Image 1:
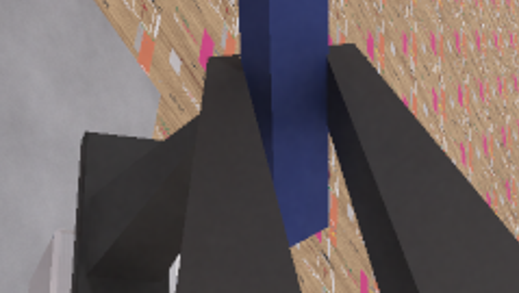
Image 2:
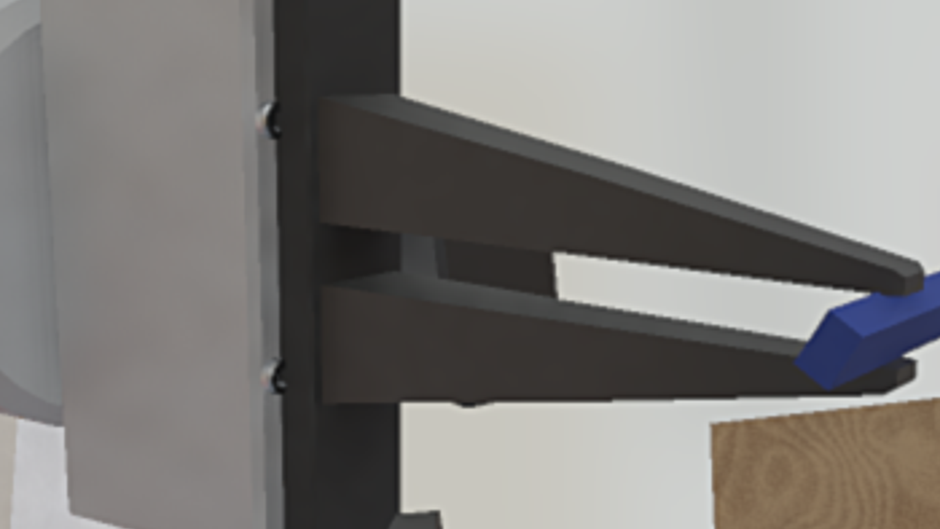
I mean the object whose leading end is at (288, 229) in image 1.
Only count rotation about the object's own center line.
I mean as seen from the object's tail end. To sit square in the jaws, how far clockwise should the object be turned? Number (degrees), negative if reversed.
30

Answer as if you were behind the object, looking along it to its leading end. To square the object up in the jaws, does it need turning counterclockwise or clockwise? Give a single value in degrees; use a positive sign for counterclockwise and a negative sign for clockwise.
-30

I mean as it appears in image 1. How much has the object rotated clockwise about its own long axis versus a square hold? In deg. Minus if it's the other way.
-30

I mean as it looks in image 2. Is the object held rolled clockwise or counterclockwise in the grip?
clockwise
